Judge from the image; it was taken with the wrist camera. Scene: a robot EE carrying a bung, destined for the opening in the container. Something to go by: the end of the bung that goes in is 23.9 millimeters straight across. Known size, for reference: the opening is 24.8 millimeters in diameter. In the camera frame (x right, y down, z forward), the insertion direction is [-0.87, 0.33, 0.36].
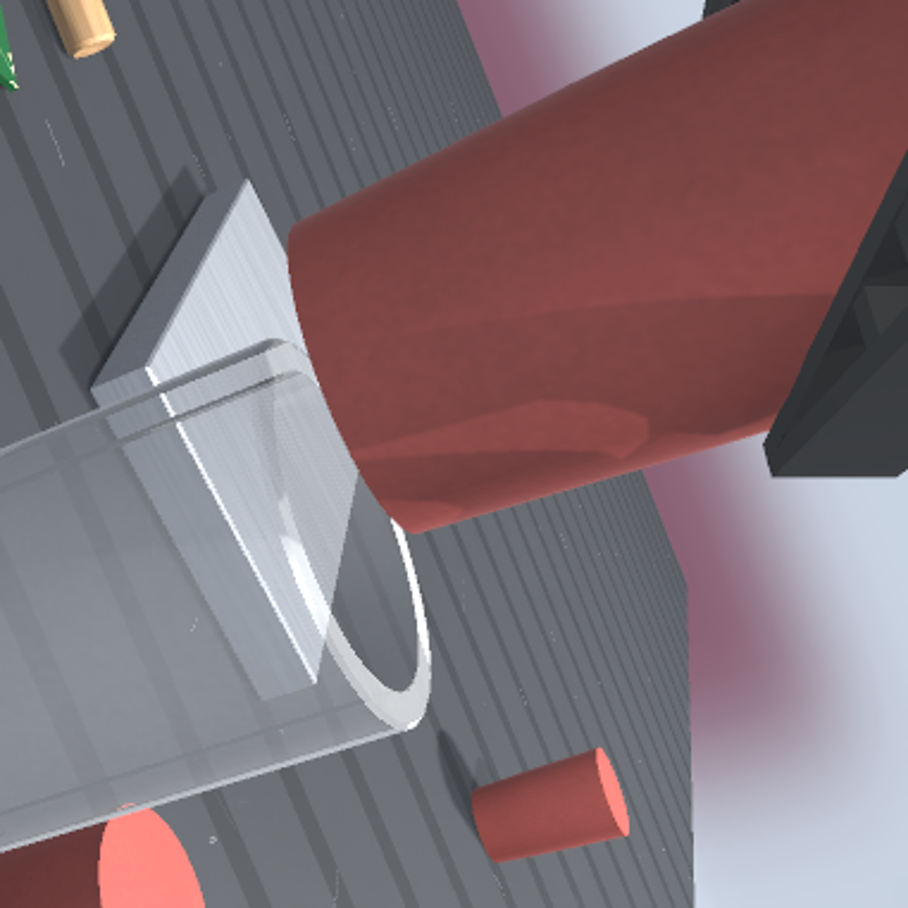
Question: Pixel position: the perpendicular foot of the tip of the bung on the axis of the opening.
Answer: x=440, y=496
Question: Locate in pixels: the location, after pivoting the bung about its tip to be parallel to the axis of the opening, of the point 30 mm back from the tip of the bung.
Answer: x=827, y=193
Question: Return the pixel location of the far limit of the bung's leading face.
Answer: x=396, y=370
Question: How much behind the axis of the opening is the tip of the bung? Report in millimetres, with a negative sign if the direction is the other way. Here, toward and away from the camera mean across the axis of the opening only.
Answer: -9.9
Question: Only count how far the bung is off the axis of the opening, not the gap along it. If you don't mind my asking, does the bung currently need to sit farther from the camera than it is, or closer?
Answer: farther
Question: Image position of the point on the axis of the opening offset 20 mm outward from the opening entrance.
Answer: x=616, y=433
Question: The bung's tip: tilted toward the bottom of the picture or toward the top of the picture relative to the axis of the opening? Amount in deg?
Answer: 0°
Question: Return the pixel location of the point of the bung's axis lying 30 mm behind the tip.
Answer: x=827, y=193
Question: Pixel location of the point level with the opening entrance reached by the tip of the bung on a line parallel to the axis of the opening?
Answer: x=265, y=414
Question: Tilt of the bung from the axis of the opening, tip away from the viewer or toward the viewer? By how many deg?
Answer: 0°
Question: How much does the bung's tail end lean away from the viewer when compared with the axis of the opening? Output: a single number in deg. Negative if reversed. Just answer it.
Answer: 0
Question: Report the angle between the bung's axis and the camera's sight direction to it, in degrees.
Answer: 77°
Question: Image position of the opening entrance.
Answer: x=350, y=528
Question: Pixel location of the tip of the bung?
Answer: x=361, y=376
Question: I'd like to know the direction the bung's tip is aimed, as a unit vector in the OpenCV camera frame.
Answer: [-0.87, 0.33, 0.36]
